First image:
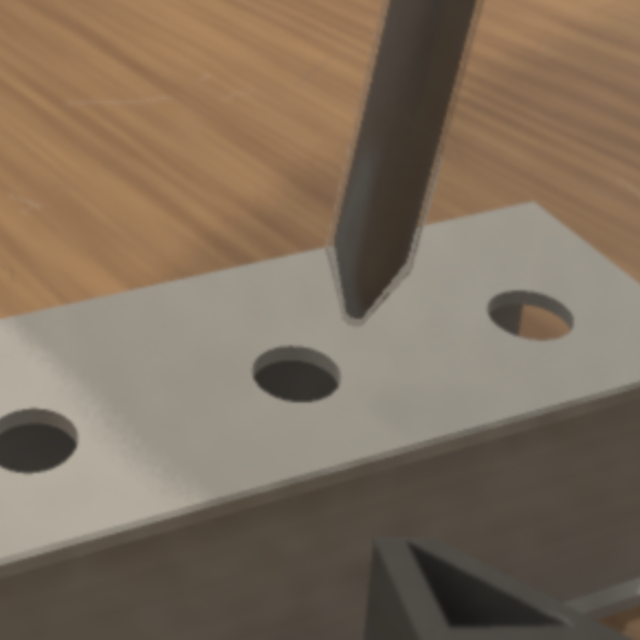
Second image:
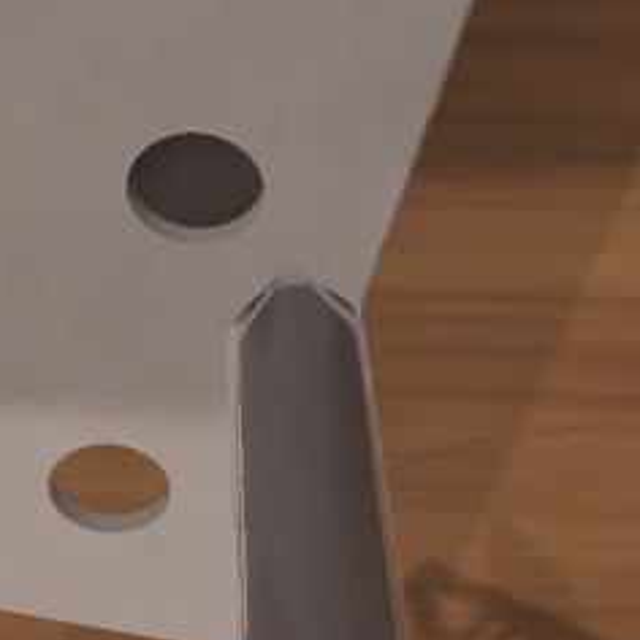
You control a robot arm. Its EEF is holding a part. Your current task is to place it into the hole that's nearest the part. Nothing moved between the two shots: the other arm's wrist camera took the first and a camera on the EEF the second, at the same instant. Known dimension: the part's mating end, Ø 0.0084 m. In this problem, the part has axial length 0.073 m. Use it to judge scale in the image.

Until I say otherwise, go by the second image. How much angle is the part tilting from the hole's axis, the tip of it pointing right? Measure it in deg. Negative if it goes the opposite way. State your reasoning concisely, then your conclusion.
Tip at (292, 281)
30 mm back along its center line: (317, 582)
If it were straight, that would be at (277, 638)
The difference has a component of 33.4 px right
At about 19.75 px/mm, that's 33.4 / 19.75 = 1.7 mm
Its back end leans asin(1.7 / 30) = 3° that way, so its tip points left
=> -3
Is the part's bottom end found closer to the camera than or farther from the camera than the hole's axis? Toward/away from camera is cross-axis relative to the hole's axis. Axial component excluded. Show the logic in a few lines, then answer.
The second image: tip at (292, 281), hole at (195, 189)
The first image: tip at (352, 320), hole at (296, 373)
Let g be the gap along the axis, d the offset away from the second image's camera, and s the offset to the right in the second image
s ≈ 6.9 mm
In the second image it looks 5.1 mm out along the axis: 0.57 g + 0.82 d - 0.04 s = 5.1
In the first image it looks 5.6 mm out along the axis: 0.78 g - 0.4 d - 0.48 s = 5.6
Solving: g = 10.9 mm, d = -1.0 mm
=> closer
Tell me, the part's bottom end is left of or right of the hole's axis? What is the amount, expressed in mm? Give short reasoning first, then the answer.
Tip at (292, 281), hole at (195, 189)
Gap along the axis ≈ 10.8 mm
Pushed straight in, it lands at (296, 185)
Its miss has a component of 100.4 px right
Scale that way ≈ 14.65 px/mm
Offset = 100.4 / 14.65 = 6.9 mm
=> 6.9 mm right
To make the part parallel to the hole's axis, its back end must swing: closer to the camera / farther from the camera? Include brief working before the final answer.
If it were straight, the part would be seen about 38° from end-on
It's seen about 30° from end-on
Its back end leans 38 - 30 = 8° closer to the camera, so its tip points farther from the camera
=> farther
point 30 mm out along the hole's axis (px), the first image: (311, 121)
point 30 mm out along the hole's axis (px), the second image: (159, 495)
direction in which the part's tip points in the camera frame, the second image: [-0.09, -0.47, 0.88]
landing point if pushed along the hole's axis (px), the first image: (345, 407)
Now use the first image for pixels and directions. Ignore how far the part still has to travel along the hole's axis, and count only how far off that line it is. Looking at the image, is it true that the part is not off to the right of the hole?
No
